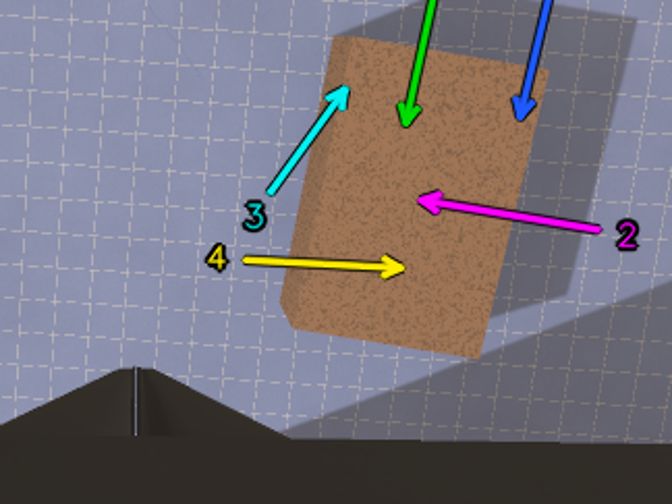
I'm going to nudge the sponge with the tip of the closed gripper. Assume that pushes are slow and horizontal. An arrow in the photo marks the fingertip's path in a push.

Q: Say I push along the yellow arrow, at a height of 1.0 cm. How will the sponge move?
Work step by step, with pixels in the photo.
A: The push goes from (245, 260) to (400, 268).
In the photo, it goes mostly right.
The center of mass is at (404, 194).
The push's line passes below the center of mass.
Pushing right, below the center of mass, turns it counterclockwise.
Answer: It slides, and turns counterclockwise by about 35° (seen from above).
